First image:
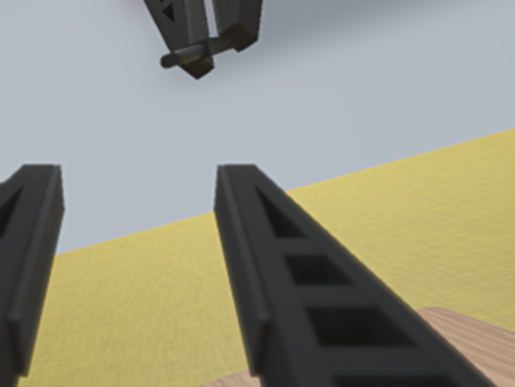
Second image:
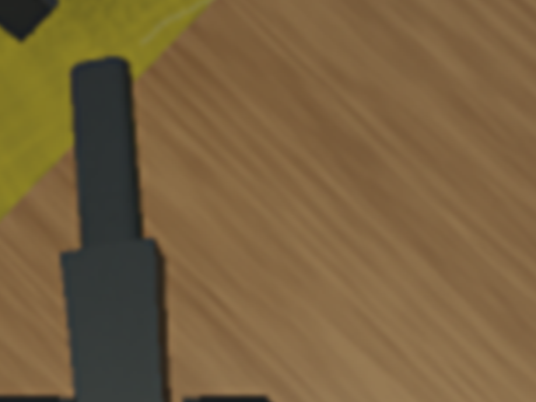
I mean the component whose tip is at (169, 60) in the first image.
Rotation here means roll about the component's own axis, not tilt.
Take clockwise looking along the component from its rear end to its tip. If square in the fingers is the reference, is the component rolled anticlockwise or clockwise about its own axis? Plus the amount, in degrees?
13° anticlockwise
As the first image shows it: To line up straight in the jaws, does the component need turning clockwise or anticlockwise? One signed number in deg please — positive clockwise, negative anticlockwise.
-13
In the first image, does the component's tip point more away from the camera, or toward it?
toward
